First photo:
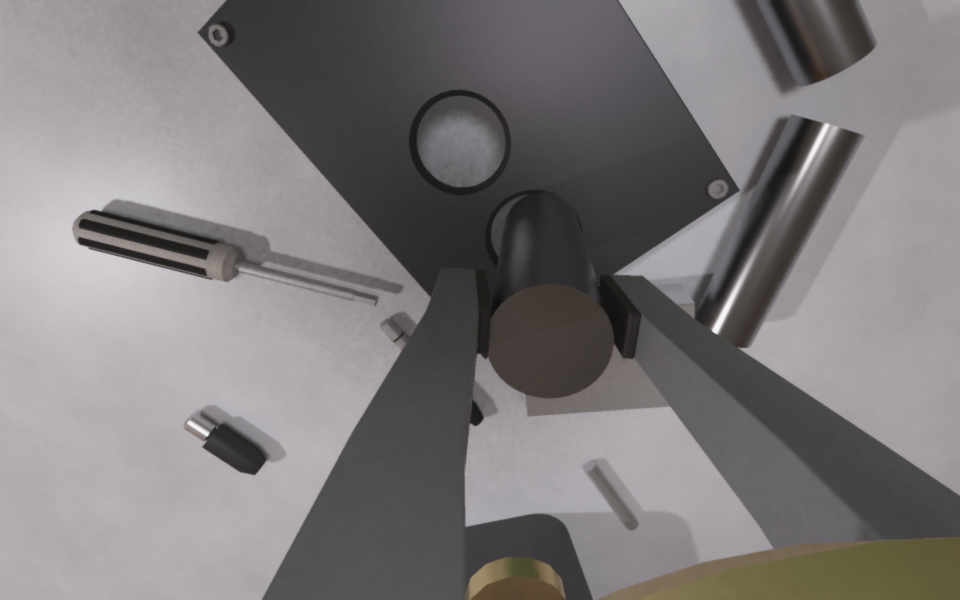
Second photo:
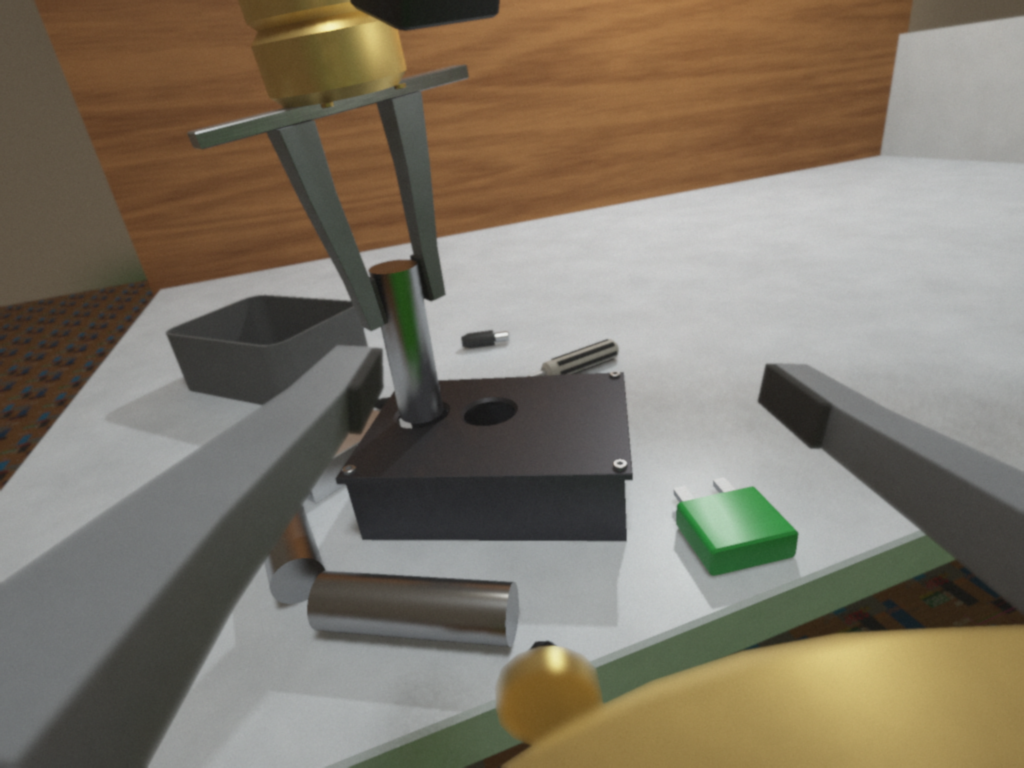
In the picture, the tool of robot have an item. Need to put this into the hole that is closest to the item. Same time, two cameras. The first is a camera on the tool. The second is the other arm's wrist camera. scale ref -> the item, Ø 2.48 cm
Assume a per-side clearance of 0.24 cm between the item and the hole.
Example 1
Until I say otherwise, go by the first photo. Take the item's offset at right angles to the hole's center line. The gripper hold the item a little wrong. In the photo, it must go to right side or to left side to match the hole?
Left side

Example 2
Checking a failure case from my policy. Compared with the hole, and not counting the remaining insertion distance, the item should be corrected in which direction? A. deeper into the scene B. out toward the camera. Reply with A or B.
A

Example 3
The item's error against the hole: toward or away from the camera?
Toward

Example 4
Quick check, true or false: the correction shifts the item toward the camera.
False
